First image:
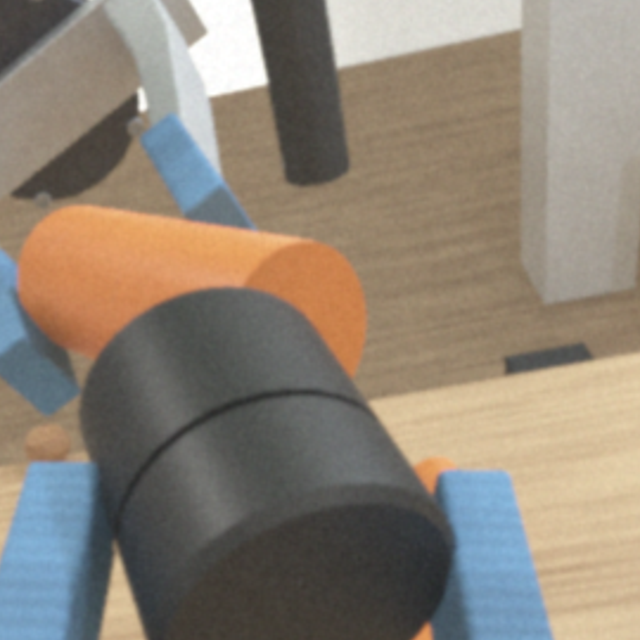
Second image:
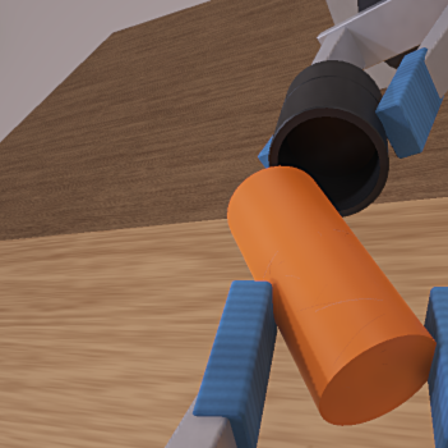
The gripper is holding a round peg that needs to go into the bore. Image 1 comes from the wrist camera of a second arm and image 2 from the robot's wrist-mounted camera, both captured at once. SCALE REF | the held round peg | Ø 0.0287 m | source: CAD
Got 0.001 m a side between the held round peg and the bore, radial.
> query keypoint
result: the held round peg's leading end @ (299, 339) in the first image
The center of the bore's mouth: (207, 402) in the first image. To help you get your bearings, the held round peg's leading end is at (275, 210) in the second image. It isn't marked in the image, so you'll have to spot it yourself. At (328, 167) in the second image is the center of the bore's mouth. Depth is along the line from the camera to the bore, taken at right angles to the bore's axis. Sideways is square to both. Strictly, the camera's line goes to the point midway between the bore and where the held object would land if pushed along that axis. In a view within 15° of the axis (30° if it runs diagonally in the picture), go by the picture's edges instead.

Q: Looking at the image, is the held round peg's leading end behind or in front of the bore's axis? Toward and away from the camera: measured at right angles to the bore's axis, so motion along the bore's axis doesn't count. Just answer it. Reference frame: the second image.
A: Behind
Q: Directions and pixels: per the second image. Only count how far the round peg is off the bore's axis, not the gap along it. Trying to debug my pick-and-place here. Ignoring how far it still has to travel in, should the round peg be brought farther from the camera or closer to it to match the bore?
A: Closer
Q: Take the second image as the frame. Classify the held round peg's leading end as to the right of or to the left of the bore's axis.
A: Left
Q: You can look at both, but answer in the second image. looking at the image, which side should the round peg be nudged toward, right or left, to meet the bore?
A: right
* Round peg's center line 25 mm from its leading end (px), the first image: (203, 312)
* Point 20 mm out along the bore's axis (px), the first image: (171, 326)
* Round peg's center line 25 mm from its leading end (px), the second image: (307, 262)
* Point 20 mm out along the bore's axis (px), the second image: (324, 203)
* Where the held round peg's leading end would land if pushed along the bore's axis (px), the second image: (280, 192)
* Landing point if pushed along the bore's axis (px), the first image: (325, 377)
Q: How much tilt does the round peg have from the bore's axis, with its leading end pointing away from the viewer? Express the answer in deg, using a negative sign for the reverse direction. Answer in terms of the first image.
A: -6.2
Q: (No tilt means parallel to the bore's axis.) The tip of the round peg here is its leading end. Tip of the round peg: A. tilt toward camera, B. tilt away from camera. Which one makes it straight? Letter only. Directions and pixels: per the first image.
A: B
